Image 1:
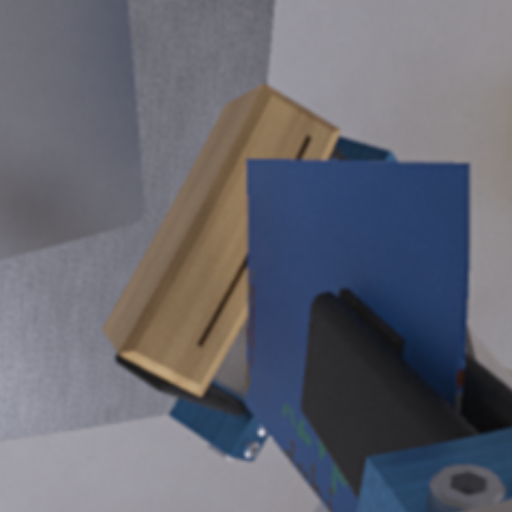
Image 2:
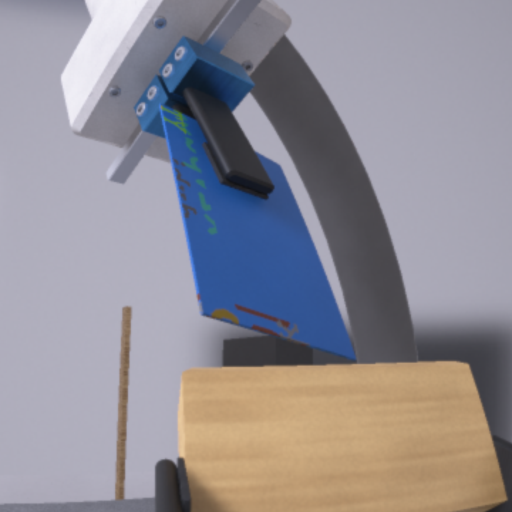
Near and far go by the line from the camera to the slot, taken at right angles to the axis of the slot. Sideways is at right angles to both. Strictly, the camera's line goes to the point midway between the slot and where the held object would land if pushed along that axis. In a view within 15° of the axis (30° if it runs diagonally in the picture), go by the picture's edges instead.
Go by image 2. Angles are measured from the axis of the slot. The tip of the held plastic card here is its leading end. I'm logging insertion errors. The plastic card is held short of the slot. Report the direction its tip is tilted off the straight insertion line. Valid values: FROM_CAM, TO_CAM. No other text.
FROM_CAM
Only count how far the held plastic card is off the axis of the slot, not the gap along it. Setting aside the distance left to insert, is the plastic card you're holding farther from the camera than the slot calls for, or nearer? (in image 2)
Nearer
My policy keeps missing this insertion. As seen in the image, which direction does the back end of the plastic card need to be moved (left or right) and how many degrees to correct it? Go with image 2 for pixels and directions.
Right, 4 degrees
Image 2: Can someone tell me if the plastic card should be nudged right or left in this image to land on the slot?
It should be nudged right.
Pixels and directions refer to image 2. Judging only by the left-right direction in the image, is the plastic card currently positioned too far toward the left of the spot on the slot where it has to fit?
Yes
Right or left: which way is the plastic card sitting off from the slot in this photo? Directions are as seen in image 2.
left
